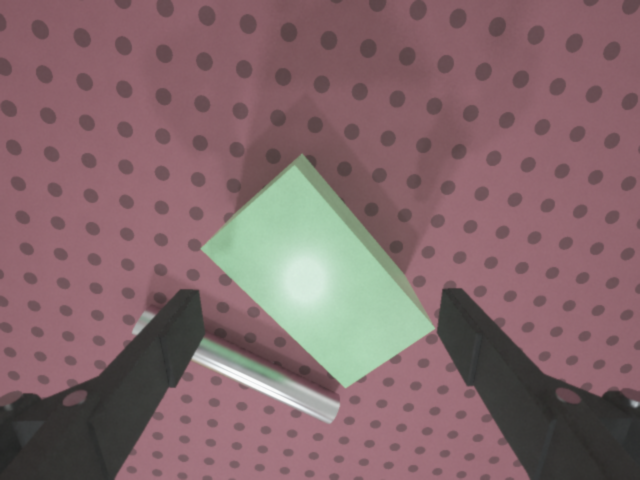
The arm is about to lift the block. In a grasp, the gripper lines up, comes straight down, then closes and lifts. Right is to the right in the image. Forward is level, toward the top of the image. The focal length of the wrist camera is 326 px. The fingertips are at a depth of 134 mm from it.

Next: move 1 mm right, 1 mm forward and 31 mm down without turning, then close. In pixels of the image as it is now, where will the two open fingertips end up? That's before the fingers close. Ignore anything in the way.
[224, 277] and [419, 276]

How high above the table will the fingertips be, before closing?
49 mm

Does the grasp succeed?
Yes.
